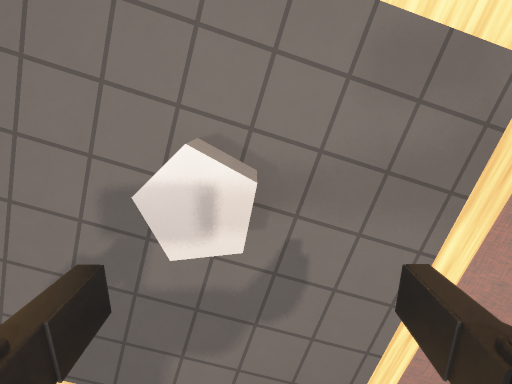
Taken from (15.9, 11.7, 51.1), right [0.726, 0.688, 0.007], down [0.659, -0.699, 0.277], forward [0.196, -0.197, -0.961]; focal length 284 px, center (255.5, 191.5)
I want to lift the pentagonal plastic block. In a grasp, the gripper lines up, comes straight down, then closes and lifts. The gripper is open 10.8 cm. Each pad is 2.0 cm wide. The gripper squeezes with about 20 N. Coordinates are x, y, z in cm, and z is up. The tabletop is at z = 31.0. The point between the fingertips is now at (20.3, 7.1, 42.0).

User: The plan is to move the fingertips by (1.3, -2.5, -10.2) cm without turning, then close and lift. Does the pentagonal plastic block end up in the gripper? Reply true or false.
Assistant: false
